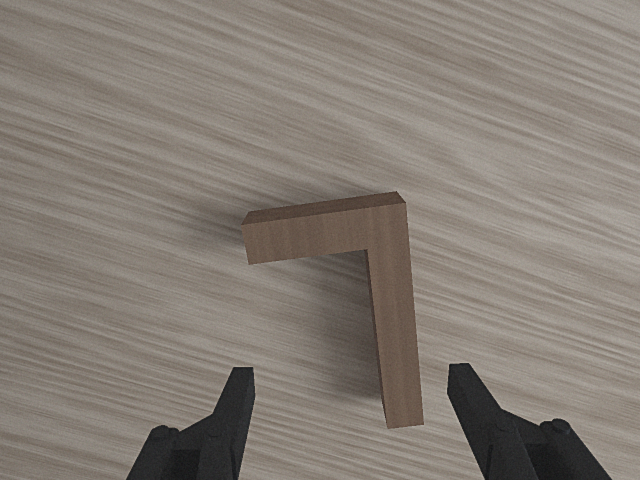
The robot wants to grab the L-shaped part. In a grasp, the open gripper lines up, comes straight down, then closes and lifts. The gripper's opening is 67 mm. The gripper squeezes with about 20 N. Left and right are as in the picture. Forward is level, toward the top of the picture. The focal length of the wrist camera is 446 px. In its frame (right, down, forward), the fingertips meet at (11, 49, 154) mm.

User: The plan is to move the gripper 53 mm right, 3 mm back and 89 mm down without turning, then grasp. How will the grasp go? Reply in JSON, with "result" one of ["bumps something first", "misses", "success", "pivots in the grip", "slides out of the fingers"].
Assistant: {"result": "bumps something first"}

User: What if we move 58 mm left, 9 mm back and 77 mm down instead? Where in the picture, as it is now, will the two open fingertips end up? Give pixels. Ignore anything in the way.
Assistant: (163, 306) and (293, 304)

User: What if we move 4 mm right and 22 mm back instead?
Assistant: (268, 433) and (453, 430)

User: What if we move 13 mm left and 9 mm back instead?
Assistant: (219, 404) and (409, 400)

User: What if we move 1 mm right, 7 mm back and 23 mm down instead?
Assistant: (265, 362) and (432, 359)

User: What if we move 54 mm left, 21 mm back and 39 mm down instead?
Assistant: (146, 370) and (297, 367)

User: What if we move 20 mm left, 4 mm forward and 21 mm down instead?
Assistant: (209, 341) and (382, 338)

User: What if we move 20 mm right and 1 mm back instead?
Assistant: (311, 384) and (504, 380)

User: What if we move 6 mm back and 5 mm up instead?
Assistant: (253, 407) and (450, 403)
